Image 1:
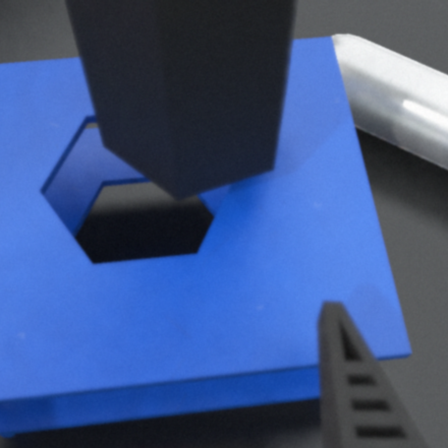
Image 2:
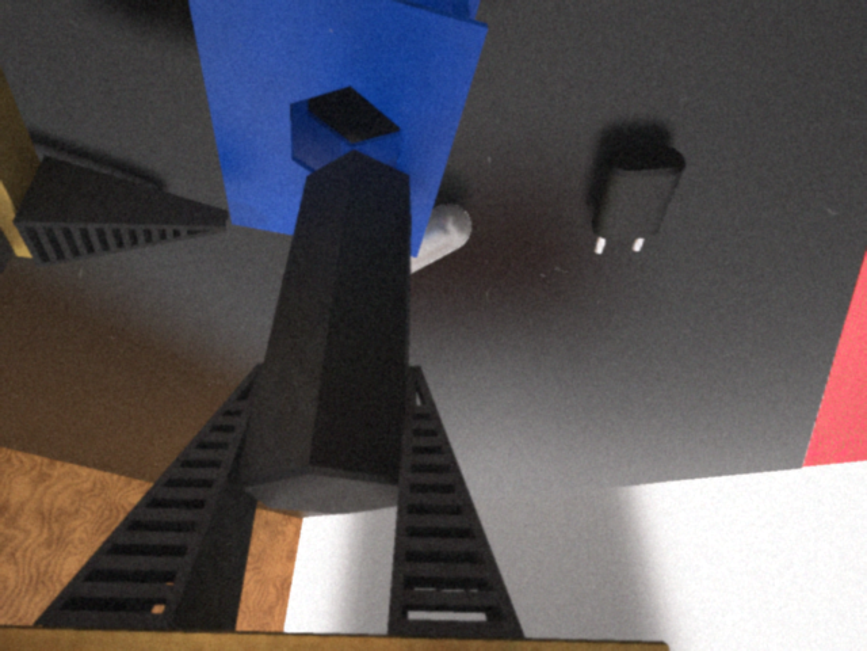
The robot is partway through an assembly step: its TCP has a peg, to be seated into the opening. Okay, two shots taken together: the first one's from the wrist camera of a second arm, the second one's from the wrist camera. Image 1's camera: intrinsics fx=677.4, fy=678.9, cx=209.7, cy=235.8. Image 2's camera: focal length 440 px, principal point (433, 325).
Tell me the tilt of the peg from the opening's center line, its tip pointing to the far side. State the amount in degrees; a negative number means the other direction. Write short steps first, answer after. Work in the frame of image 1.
If it were straight, the peg would be seen about 36° from end-on
It's seen about 38° from end-on
Its rear end leans 38 - 36 = 2° to the far side, so its tip points to the near side
Answer: -2
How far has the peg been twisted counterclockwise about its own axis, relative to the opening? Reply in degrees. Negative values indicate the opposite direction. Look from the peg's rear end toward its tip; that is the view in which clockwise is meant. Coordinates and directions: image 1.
13
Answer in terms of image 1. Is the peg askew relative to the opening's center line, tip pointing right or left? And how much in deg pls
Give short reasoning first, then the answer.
Tip at (197, 122)
20 mm back along its center line: (193, 48)
If it were straight, that would be at (196, 51)
The difference has a component of 2.9 px left
At about 5.94 px/mm, that's 2.9 / 5.94 = 0.5 mm
Its rear end leans asin(0.5 / 20) = 1° that way, so its tip points right
Answer: right, 1°
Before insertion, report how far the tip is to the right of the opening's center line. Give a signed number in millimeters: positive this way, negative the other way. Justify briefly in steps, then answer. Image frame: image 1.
Tip at (197, 122), opening at (138, 181)
Gap along the axis ≈ 7.6 mm
Pushed straight in, it lands at (197, 144)
Its miss has a component of 61.1 px right
Scale that way ≈ 4.97 px/mm
Offset = 61.1 / 4.97 = 12.3 mm
Answer: 12.3
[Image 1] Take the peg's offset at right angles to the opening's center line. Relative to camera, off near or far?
Far
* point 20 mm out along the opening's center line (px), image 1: (129, 121)
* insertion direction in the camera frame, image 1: [-0.01, 0.44, 0.90]
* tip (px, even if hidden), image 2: (362, 196)
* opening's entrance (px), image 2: (345, 145)
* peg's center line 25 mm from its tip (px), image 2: (356, 251)
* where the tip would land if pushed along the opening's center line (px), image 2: (364, 181)
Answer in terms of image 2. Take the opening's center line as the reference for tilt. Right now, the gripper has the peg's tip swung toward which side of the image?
Left
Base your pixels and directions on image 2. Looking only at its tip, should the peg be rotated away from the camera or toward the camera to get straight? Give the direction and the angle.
Toward the camera, 2°
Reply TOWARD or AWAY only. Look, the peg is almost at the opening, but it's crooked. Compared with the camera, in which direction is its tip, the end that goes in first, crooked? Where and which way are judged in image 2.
AWAY
